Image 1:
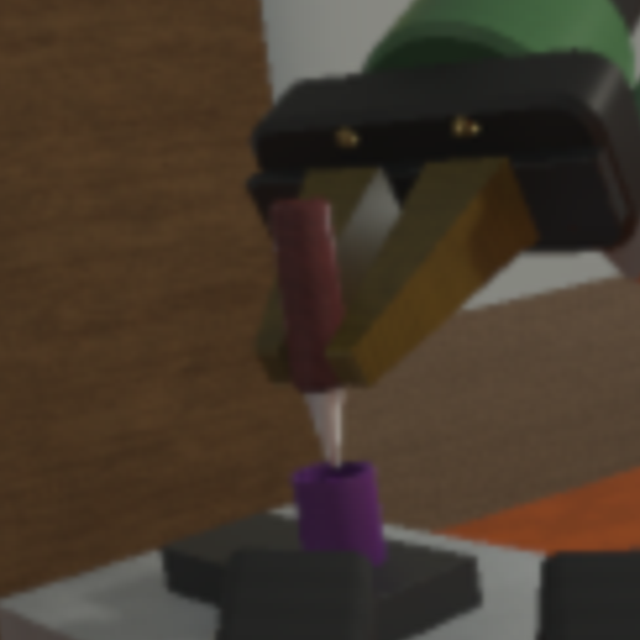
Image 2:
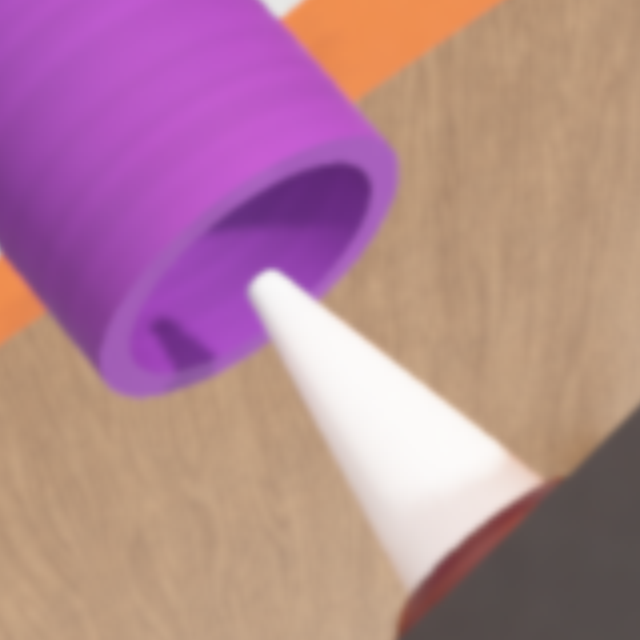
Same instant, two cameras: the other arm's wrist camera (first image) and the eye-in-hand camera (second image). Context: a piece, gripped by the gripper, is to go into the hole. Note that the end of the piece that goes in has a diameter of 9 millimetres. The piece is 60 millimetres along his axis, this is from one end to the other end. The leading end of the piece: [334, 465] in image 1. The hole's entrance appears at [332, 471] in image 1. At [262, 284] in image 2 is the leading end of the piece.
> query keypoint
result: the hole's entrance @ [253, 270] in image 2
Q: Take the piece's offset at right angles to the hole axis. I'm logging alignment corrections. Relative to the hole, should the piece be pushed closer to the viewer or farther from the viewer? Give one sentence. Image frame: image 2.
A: It should be pushed farther from the viewer.
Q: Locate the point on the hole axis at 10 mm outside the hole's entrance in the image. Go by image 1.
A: [325, 429]
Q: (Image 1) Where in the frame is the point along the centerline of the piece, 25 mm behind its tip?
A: [319, 358]
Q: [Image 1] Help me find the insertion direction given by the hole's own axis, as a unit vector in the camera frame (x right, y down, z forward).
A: [0.12, 0.99, -0.03]
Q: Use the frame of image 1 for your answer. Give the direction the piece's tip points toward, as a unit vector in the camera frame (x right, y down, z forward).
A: [0.12, 0.99, -0.03]
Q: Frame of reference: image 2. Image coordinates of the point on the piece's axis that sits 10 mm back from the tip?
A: [385, 429]
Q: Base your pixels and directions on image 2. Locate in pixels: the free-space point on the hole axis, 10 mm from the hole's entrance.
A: [374, 414]
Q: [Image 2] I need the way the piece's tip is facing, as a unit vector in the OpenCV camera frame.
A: [-0.63, -0.74, 0.22]
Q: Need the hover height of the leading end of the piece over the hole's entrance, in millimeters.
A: 1.2
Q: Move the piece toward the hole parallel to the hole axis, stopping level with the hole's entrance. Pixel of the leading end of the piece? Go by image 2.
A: [247, 266]
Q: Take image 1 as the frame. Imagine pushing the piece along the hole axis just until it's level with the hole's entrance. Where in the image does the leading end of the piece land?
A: [335, 470]
